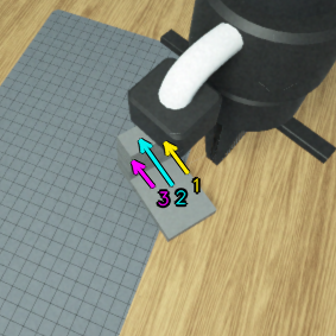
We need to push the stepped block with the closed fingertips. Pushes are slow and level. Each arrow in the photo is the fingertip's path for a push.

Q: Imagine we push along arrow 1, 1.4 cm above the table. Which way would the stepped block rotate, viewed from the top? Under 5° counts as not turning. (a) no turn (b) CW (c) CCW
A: c
